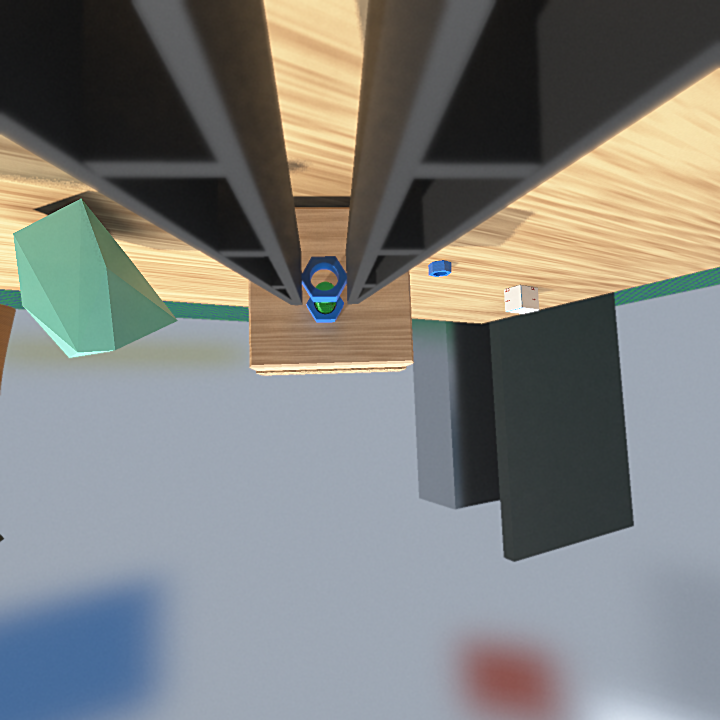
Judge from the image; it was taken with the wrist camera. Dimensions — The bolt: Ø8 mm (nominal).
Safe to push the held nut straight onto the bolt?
Yes. It's lined up and straight, so slide it straight on.
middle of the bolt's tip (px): [325, 292]
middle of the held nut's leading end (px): [324, 282]
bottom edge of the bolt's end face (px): [325, 302]
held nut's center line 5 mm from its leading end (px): [324, 278]
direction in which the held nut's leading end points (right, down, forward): [-0.07, 0.08, 0.99]
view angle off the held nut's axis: 16°
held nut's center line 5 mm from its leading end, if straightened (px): [324, 278]
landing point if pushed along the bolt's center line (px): [324, 291]
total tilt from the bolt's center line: 0°
